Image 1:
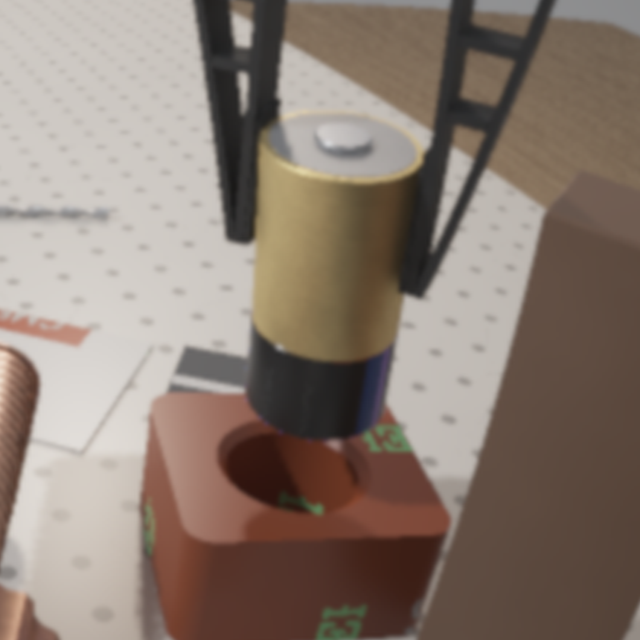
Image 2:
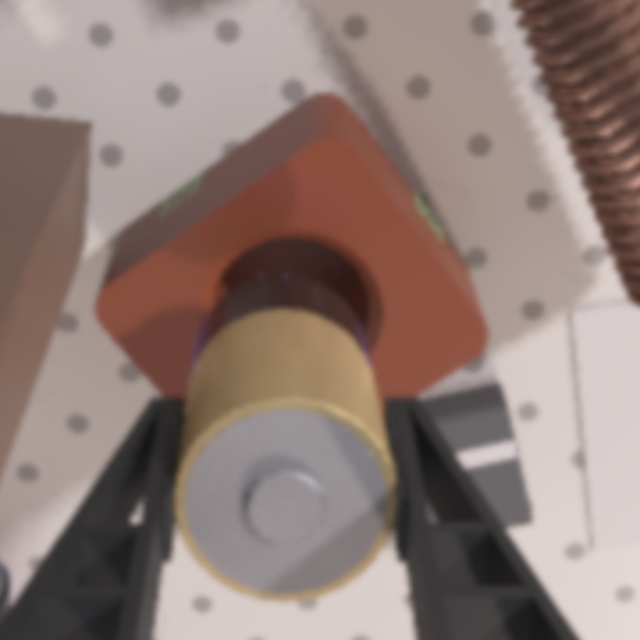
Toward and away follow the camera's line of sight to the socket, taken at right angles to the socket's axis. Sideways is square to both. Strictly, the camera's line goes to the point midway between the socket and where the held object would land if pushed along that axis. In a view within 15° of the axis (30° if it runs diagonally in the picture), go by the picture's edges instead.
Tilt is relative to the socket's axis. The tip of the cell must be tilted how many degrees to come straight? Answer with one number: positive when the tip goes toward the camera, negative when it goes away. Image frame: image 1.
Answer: +7°
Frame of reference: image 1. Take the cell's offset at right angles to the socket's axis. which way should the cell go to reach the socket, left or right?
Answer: left
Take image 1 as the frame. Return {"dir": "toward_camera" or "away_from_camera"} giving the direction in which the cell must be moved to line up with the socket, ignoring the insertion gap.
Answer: {"dir": "away_from_camera"}
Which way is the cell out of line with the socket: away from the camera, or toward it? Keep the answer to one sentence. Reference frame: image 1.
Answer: It is out of line toward the camera.
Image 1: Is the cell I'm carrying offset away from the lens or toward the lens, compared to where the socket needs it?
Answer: It's offset toward the lens.
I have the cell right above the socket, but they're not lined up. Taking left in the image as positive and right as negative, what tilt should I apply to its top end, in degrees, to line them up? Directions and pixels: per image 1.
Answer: -3°
